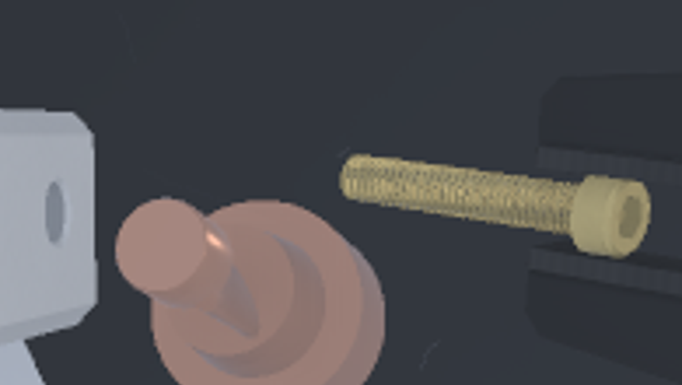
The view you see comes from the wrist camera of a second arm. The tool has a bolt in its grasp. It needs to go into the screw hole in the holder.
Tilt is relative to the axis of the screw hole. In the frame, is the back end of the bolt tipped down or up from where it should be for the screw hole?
down
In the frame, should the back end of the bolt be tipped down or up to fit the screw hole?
up
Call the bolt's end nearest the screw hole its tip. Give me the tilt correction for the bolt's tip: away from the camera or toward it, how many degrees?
Toward the camera, 26°
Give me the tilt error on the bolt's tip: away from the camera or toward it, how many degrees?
Away from the camera, 26°
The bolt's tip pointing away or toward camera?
away
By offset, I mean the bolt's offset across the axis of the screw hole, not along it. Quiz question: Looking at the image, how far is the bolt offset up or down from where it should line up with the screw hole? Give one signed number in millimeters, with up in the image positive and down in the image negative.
+2.9 mm
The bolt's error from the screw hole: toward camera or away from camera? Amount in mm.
Away from camera, 4.7 mm.
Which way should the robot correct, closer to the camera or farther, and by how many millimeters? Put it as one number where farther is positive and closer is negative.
-4.7 mm
